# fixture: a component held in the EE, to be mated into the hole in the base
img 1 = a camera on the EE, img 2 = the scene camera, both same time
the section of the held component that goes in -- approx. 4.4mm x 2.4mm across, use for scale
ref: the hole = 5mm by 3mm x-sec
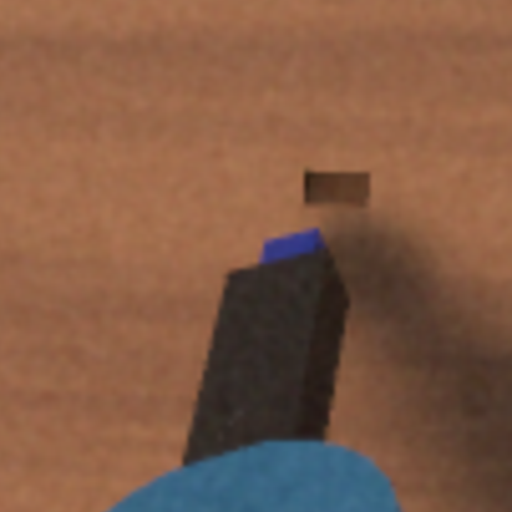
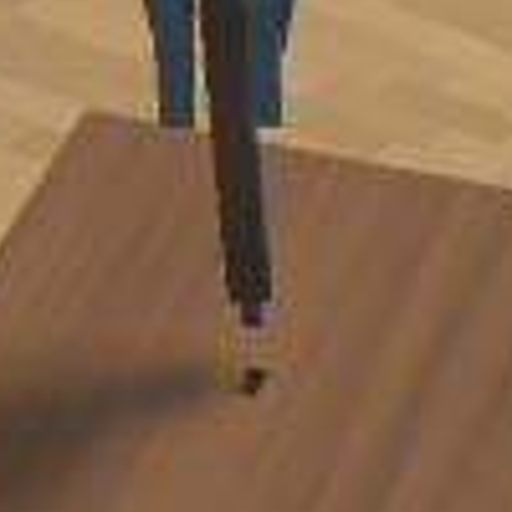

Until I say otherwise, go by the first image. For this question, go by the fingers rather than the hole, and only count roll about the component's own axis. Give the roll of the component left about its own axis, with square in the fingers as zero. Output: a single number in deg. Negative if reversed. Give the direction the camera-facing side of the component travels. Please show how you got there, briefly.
Across its tip, its midline runs from [270, 253] to [323, 239]
Square in the fingers, that would run from [270, 253] to [323, 239]
So it's rolled about 0°
So: 0

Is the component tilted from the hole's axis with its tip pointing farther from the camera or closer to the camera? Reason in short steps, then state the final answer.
If it were straight, the component would be seen about 33° from end-on
It's seen about 35° from end-on
Its rear end leans 35 - 33 = 2° farther from the camera, so its tip points closer to the camera
So: closer

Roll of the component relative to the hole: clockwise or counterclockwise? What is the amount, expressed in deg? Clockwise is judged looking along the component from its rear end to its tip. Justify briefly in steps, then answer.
Across its tip, its midline runs from [270, 253] to [323, 239]
Matched to the hole, that would run from [268, 244] to [325, 247]
So it's rolled about 20° counterclockwise
So: 20° counterclockwise
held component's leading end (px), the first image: [296, 246]
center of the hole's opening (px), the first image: [337, 189]
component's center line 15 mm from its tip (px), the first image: [272, 367]
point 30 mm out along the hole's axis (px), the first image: [295, 418]
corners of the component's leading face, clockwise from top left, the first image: [264, 240], [318, 226], [329, 252], [275, 265]
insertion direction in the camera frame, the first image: [0.16, -0.67, 0.73]
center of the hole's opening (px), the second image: [250, 382]
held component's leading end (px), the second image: [252, 315]
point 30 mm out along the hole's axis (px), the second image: [237, 180]
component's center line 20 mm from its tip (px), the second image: [239, 178]
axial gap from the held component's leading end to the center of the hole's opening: 8.3 mm
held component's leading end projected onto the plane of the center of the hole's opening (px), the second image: [256, 369]
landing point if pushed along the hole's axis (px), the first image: [308, 189]

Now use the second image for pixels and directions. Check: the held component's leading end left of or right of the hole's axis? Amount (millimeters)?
0.8 mm right

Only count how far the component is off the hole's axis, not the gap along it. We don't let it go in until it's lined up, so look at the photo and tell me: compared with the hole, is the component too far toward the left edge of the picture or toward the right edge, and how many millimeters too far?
Toward the right edge, 0.8 mm
